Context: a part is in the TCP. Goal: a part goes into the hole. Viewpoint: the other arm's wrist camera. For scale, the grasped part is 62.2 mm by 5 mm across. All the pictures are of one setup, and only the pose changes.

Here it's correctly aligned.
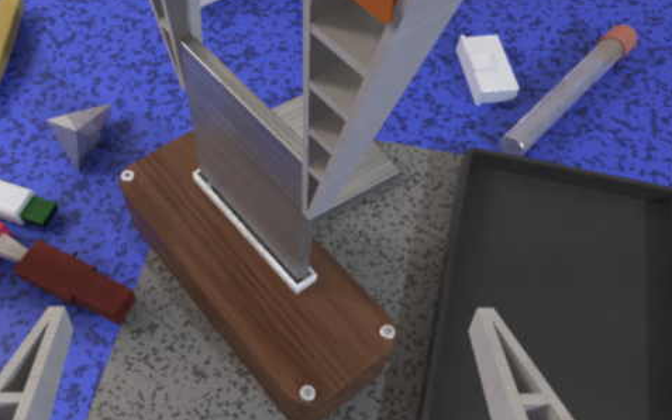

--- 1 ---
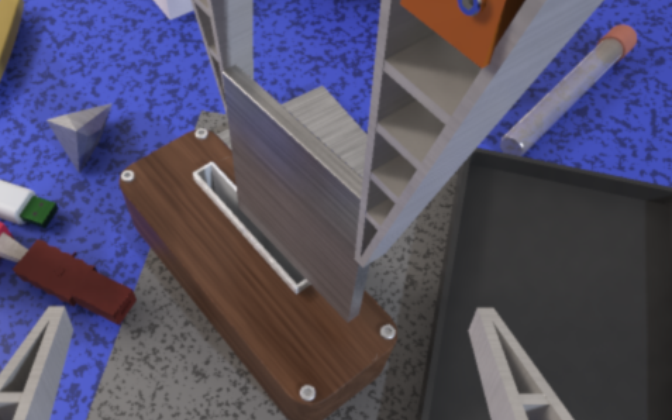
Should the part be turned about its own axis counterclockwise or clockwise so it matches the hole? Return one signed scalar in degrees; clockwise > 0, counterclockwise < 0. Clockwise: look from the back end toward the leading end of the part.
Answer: 0

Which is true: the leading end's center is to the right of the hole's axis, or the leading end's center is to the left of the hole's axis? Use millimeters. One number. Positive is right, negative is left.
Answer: 16.2

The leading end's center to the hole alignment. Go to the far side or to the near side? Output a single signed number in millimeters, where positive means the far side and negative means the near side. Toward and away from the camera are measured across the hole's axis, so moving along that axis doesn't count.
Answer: 20.0

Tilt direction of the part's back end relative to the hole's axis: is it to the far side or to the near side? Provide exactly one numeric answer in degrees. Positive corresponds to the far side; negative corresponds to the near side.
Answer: 2
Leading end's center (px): [295, 258]

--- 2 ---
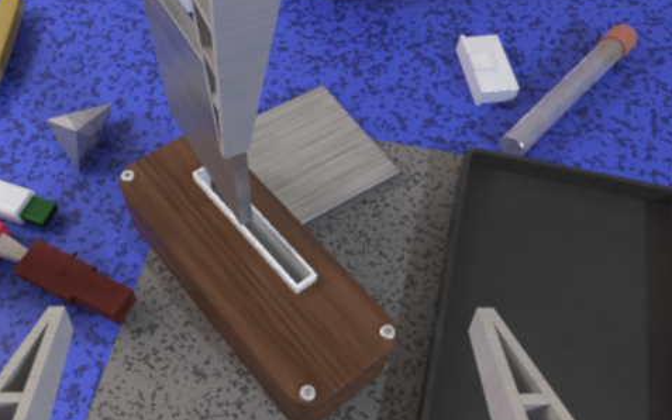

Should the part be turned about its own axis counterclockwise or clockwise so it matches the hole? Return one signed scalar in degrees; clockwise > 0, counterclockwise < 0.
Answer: -9

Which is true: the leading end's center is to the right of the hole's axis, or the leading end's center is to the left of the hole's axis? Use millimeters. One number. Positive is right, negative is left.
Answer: -14.0

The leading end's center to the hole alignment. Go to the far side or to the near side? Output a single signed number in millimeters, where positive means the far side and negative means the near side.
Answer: -20.9

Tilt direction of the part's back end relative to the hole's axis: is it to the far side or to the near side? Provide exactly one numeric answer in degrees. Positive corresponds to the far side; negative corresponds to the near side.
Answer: 0
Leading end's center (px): [209, 164]

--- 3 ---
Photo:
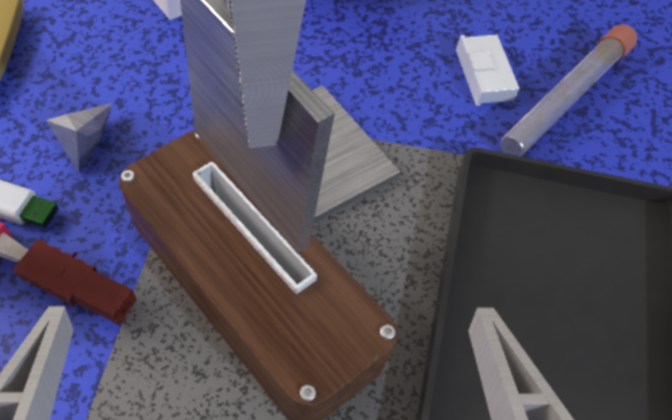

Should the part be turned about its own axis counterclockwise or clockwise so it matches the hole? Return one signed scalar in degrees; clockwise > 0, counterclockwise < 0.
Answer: -2

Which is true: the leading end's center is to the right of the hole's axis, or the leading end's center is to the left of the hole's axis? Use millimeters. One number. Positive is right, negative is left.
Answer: -0.3

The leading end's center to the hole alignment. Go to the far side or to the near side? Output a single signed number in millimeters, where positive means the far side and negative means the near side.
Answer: 0.2

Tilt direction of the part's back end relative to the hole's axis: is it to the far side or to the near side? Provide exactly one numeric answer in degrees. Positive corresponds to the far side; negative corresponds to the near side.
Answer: -2
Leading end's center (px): [249, 186]

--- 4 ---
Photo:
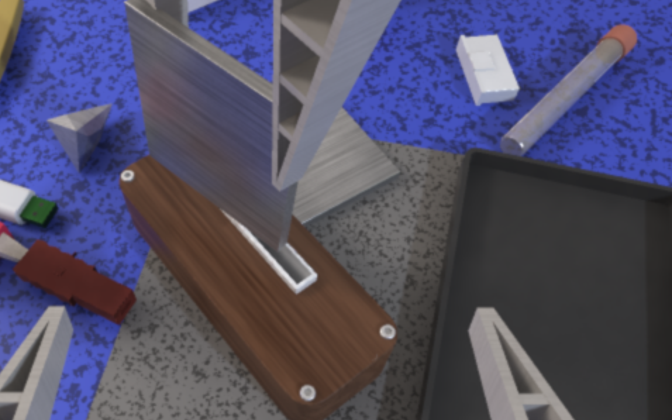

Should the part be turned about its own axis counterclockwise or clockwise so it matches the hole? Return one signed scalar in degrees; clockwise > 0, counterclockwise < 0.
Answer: 12

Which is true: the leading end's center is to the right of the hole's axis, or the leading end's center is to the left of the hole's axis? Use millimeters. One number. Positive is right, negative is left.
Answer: -12.4
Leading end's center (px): [216, 198]

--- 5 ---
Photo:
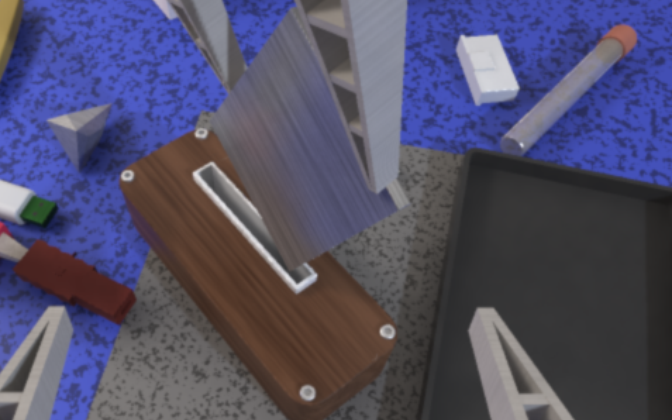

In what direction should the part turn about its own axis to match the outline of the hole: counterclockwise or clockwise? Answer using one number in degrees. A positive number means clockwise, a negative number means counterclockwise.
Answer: -3

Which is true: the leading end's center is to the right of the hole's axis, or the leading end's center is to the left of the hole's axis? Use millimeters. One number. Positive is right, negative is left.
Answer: 1.5

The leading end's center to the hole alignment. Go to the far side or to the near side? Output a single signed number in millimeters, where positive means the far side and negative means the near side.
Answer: -2.8

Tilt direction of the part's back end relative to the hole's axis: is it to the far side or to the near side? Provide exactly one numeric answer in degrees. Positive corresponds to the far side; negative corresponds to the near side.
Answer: -14
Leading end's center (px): [254, 194]

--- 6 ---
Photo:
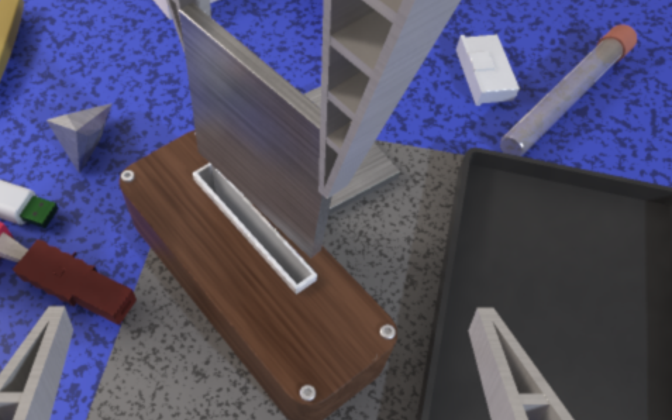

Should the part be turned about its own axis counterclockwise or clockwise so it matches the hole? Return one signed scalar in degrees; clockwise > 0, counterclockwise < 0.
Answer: 5

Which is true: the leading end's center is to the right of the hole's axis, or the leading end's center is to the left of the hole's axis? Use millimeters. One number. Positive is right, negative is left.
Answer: 2.4

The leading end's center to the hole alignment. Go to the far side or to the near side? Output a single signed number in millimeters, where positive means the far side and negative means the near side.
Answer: -2.1

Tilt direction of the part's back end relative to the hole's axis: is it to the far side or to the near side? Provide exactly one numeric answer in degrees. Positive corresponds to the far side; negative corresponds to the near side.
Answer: -2
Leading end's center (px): [257, 199]

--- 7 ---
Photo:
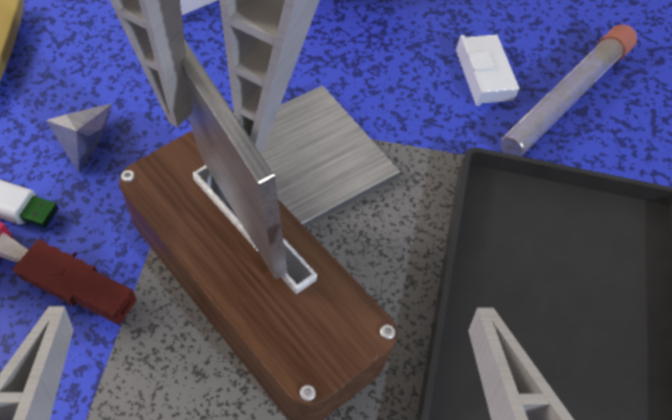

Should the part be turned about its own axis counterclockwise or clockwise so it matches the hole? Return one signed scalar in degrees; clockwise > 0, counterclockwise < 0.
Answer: -9

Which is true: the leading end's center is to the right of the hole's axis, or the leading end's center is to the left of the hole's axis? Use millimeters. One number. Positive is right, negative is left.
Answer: -3.5

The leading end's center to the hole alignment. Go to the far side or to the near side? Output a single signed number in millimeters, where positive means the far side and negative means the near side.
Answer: -3.1

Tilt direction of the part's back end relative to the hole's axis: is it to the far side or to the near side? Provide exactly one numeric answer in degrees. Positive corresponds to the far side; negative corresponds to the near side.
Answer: -5
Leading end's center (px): [242, 212]
